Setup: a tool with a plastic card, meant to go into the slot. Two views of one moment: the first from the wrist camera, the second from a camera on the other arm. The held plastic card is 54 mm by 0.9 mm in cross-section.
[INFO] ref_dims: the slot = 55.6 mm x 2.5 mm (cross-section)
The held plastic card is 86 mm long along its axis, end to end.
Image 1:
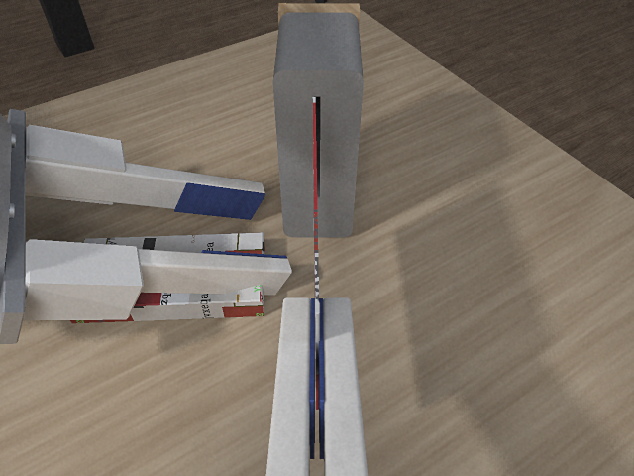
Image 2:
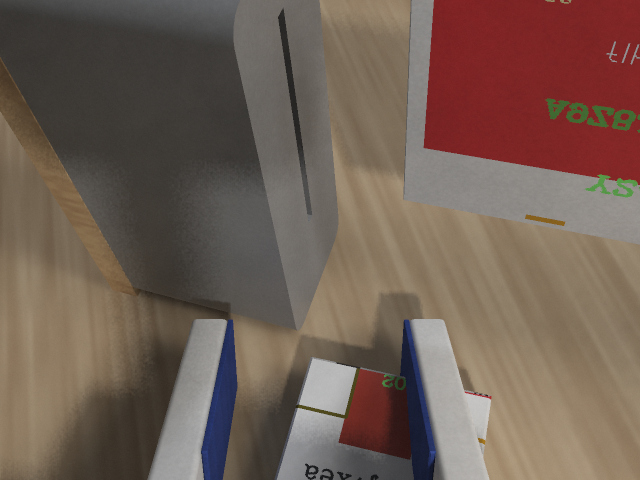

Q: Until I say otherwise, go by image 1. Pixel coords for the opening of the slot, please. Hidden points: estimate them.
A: (317, 152)
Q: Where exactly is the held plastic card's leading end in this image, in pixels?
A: (314, 158)
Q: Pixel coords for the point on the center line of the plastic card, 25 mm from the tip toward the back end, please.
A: (315, 206)
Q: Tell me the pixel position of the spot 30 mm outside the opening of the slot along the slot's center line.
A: (316, 203)
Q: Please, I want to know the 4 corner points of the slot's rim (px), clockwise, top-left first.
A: (313, 96), (320, 96), (319, 199), (314, 199)
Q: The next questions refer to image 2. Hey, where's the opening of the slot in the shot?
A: (298, 133)
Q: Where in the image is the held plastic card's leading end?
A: (407, 97)
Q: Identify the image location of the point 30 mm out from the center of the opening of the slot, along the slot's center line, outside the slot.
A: (454, 163)
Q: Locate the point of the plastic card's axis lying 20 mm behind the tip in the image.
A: (531, 116)
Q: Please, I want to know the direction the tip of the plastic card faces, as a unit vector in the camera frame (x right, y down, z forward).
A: [-0.95, -0.20, 0.23]
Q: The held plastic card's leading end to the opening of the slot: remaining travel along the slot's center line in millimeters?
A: 21.1 mm
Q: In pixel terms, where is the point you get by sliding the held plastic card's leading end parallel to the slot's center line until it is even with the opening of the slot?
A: (287, 76)
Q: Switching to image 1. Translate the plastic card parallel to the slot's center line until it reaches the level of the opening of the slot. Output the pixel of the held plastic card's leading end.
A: (315, 123)
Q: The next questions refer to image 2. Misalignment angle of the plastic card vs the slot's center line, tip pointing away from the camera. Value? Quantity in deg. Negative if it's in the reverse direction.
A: -1
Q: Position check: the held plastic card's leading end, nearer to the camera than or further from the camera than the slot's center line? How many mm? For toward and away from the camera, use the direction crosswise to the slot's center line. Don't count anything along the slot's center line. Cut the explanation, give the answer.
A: 11.6 mm nearer
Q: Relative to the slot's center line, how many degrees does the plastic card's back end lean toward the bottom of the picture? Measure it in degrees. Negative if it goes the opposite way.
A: -1
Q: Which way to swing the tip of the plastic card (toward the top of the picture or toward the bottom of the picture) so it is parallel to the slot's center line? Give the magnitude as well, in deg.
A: 1° up
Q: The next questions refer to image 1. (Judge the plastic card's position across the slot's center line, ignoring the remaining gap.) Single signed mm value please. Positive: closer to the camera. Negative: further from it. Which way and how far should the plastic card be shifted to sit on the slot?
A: -15.1
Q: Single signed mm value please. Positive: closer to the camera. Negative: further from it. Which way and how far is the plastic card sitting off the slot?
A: 15.1
